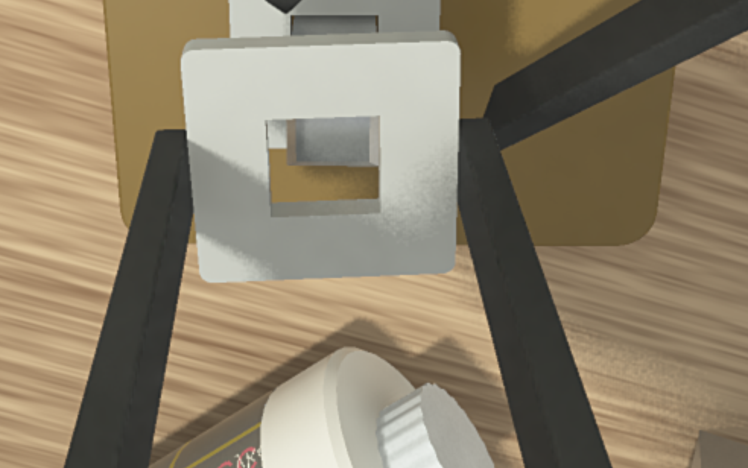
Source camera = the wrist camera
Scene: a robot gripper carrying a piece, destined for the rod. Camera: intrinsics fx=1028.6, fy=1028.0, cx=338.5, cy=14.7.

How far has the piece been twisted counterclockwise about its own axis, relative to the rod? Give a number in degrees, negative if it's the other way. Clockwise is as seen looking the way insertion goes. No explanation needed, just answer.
2

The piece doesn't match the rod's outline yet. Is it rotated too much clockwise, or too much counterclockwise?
It's rotated too much counterclockwise.

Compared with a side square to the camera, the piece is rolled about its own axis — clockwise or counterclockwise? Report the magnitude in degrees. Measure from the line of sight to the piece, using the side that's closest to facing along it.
0 degrees

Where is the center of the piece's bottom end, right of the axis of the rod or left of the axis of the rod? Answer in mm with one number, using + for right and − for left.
-1

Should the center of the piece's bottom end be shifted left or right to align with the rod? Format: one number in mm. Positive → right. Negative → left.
1

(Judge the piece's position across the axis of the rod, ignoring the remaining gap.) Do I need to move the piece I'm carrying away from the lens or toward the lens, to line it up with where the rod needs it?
I need to move it away from the lens.

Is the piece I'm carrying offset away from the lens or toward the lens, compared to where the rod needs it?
It's offset toward the lens.

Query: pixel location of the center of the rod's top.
[332, 129]

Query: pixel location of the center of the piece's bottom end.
[323, 153]

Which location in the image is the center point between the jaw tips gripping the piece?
[324, 161]

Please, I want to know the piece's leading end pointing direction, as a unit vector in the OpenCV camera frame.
[-0.03, -0.38, 0.92]

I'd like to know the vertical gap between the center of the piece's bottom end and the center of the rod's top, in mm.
13 mm
